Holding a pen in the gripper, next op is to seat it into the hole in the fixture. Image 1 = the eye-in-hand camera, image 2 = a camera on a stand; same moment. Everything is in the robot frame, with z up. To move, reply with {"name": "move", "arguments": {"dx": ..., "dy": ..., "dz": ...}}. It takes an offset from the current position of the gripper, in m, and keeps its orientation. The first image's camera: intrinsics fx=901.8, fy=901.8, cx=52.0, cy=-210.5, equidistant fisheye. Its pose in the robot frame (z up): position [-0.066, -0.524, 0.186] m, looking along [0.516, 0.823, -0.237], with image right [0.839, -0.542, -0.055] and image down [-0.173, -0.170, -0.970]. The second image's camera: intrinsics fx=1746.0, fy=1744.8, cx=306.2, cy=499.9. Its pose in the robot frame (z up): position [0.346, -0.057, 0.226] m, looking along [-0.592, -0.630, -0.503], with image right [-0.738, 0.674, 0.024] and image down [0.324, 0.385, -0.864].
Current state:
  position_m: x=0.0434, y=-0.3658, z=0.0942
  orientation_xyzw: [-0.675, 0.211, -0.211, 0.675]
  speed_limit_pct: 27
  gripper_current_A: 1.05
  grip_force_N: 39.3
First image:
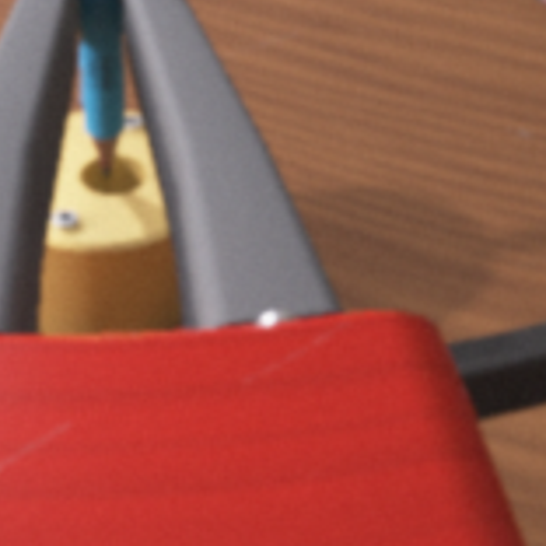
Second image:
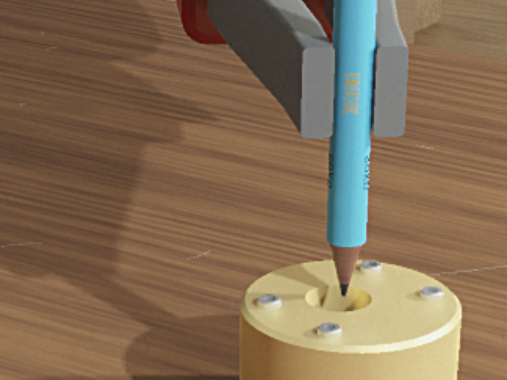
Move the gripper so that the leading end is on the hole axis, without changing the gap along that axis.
{"name": "move", "arguments": {"dx": 0.0019, "dy": 0.0000, "dz": 0.0000}}
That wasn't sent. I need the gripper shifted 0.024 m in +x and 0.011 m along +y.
{"name": "move", "arguments": {"dx": 0.0240, "dy": 0.0110, "dz": 0.0000}}
